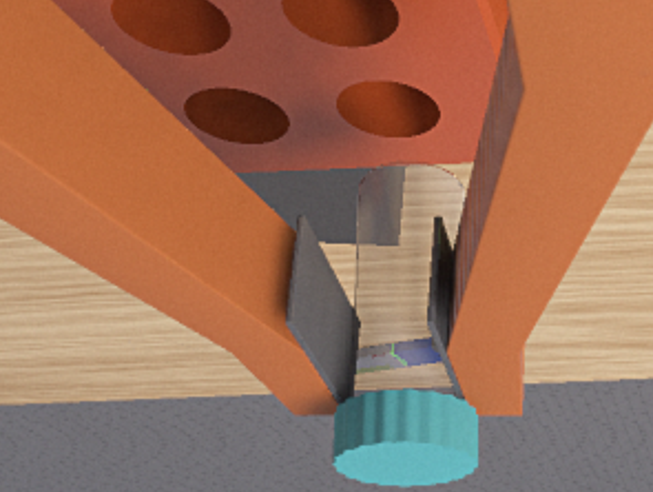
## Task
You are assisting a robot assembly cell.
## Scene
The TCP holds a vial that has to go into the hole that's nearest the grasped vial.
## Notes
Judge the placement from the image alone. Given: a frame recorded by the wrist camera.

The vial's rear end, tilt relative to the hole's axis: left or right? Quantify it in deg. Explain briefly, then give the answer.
Tip at [412, 185]
30 mm back along its center line: [407, 376]
If it were straight, that would be at [396, 376]
The difference has a component of 11.7 px right
At about 7.44 px/mm, that's 11.7 / 7.44 = 1.6 mm
Its rear end leans asin(1.6 / 30) = 3° that way, so its tip points left
Final answer: 3° right
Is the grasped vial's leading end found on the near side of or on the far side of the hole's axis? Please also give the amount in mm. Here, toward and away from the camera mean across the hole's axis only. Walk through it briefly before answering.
Tip at [412, 185], hole at [388, 110]
Gap along the axis ≈ 16.2 mm
Pushed straight in, it lands at [419, 90]
Its miss has a component of 23.1 px to the near side
Scale that way ≈ 3.65 px/mm
Offset = 23.1 / 3.65 = 6.3 mm
Final answer: 6.3 mm to the near side
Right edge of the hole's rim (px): [440, 116]
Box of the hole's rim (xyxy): [336, 80, 440, 137]
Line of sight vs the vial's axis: 60°
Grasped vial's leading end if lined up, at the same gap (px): [380, 202]
